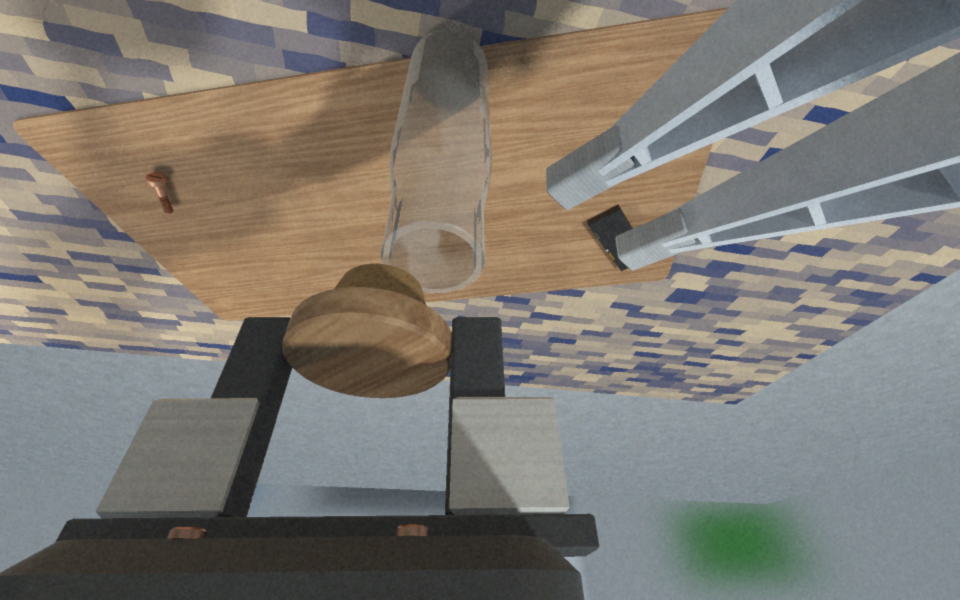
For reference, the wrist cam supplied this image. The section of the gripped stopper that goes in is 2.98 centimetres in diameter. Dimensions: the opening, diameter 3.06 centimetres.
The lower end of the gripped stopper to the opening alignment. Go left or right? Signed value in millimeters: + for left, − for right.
-14.6
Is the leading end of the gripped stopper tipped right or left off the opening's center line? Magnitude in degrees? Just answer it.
0.0°
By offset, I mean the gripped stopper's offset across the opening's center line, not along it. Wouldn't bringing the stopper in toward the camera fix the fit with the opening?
No
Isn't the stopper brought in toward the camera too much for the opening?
Yes
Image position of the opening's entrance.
[433, 261]
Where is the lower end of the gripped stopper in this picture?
[382, 291]
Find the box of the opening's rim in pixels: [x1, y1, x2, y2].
[389, 228, 476, 289]
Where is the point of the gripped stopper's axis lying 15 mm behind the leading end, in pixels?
[374, 334]
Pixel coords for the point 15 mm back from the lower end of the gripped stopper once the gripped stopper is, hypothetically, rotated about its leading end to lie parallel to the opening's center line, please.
[374, 334]
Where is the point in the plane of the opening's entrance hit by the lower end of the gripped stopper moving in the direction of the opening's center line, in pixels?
[392, 234]
